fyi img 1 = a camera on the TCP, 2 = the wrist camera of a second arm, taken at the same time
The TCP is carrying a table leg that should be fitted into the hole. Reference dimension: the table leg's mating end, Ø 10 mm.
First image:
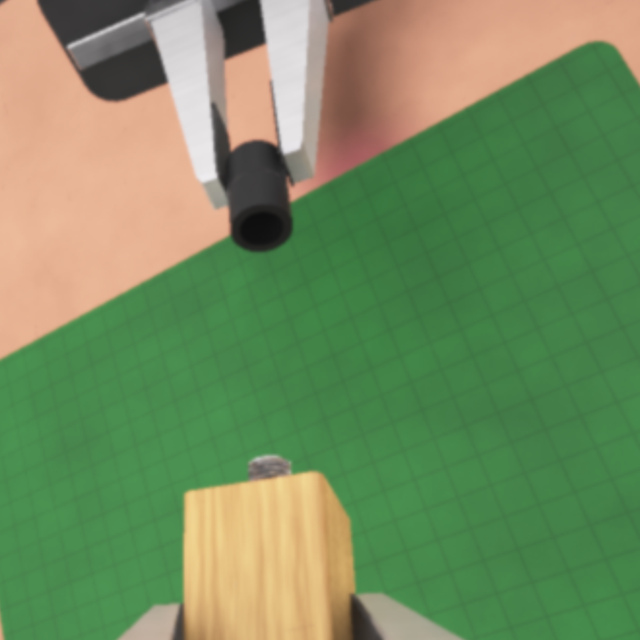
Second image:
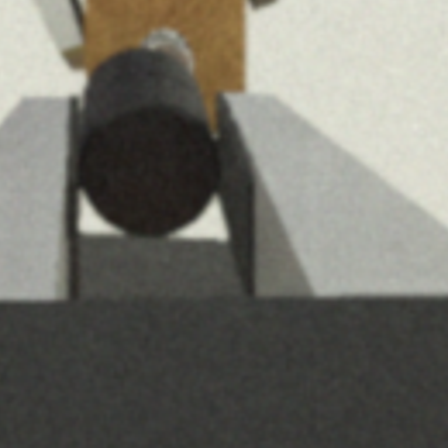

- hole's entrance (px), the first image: (261, 229)
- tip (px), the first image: (269, 464)
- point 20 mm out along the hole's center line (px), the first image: (267, 290)
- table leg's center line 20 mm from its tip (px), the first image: (272, 548)
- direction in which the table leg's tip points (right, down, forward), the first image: [0.00, -0.90, 0.44]
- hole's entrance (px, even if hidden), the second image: (141, 107)
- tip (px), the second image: (165, 68)
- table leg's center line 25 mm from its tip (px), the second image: (165, 37)
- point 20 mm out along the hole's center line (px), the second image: (136, 66)
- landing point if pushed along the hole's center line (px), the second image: (192, 191)
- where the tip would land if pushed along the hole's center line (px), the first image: (251, 266)
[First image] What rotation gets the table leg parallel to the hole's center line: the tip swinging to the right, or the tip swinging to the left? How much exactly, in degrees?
3 deg left
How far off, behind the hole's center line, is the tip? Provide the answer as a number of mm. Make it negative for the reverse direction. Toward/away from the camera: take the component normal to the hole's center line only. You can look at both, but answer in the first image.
13
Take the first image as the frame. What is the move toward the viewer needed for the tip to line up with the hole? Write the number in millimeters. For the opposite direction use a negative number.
13
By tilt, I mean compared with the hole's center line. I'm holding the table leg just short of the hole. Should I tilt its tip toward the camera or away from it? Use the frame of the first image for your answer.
Away from the camera.
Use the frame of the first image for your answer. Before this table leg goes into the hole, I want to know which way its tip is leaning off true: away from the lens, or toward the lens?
Toward the lens
